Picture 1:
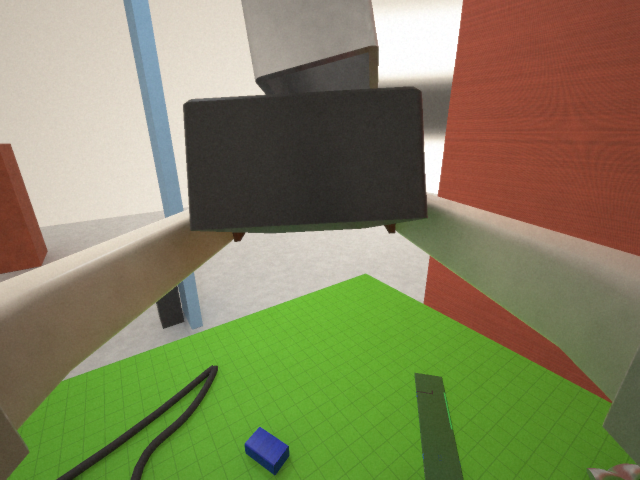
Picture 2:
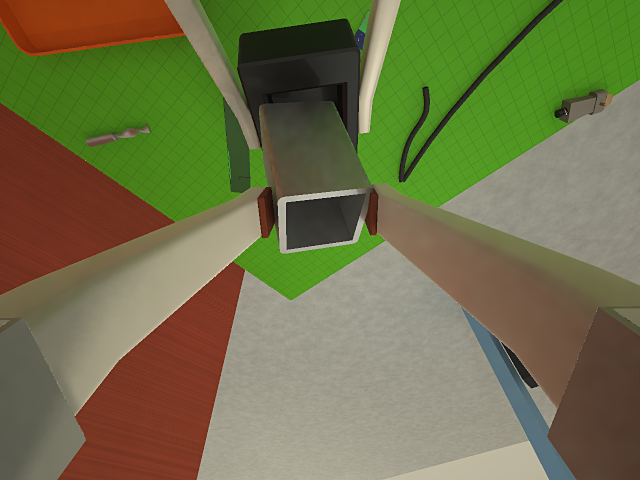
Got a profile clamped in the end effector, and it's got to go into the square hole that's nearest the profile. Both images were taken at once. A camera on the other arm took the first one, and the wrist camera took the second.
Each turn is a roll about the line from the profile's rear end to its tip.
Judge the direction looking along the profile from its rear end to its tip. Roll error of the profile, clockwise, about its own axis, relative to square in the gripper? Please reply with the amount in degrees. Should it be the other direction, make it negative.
7
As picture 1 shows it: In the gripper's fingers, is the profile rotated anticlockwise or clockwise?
anticlockwise
